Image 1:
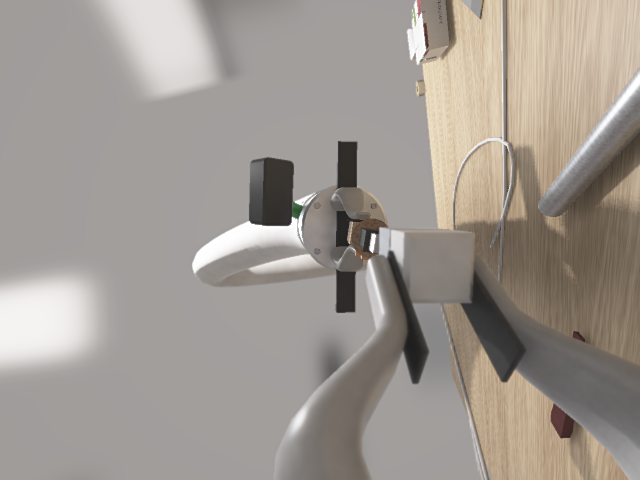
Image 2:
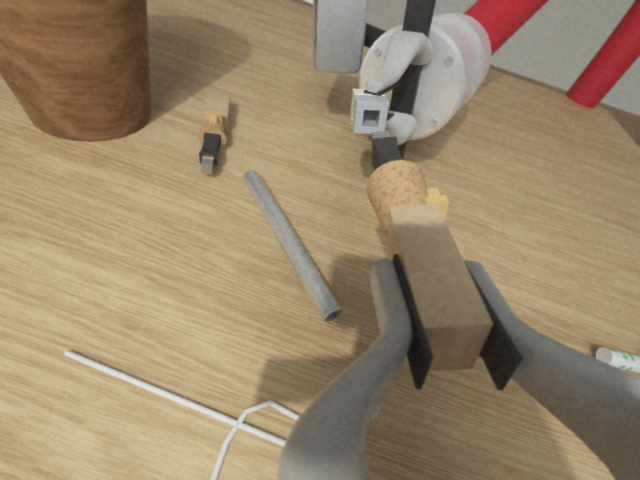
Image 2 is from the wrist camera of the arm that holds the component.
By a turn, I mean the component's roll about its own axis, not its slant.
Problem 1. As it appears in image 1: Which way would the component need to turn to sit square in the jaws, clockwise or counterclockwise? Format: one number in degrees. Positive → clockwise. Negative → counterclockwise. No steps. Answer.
-8
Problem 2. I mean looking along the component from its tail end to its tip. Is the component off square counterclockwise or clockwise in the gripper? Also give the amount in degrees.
8° counterclockwise
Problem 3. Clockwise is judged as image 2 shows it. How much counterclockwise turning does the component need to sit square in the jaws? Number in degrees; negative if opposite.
-8
